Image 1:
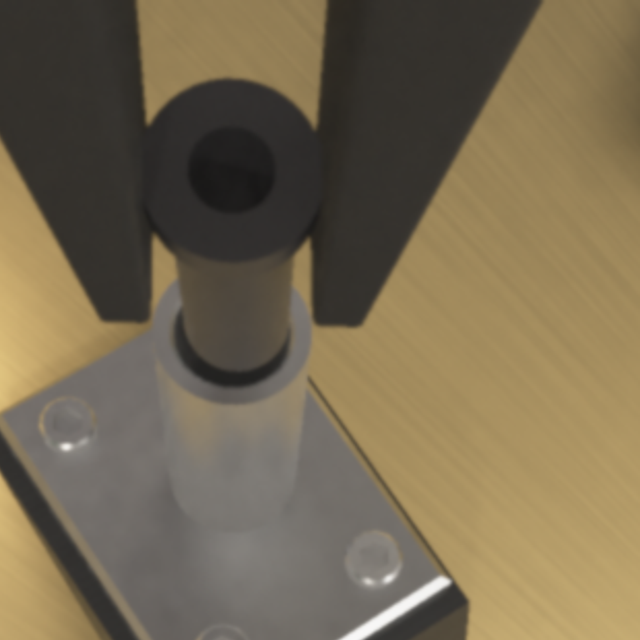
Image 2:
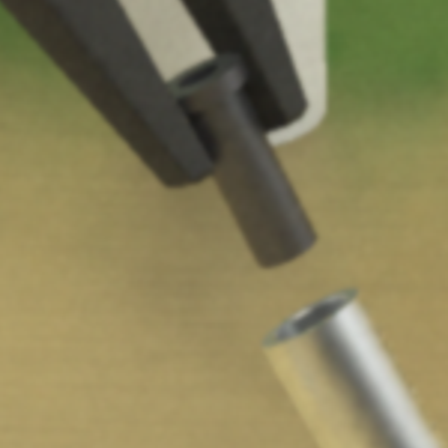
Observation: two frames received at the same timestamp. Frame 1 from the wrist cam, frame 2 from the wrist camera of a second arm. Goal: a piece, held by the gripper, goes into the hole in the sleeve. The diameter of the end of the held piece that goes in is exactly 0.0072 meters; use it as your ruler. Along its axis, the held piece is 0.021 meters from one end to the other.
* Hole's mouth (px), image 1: (232,331)
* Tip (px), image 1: (236,319)
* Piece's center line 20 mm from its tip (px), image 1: (232,181)
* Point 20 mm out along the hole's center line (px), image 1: (232,158)
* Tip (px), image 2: (287,249)
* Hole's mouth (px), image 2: (309,317)
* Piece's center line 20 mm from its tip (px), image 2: (203,86)
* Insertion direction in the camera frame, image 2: [0.49, 0.86, 0.17]
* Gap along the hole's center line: 8 mm
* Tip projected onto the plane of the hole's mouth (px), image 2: (325,316)
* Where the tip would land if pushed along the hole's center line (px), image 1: (236,377)
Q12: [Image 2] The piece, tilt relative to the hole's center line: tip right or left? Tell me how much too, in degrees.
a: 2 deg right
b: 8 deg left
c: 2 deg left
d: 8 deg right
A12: c
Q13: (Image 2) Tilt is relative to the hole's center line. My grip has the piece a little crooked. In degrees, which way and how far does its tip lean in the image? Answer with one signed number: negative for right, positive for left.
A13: 2°
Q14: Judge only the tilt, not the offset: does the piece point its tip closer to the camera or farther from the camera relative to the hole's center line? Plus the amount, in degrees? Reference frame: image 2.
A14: Farther, 10 deg
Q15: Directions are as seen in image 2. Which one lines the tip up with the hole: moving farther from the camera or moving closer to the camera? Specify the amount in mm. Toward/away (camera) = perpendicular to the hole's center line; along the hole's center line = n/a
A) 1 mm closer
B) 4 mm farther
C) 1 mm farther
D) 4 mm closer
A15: B
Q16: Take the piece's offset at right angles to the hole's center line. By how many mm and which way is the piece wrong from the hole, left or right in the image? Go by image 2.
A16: 2 mm right
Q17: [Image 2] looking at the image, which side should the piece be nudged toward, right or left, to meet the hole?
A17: left
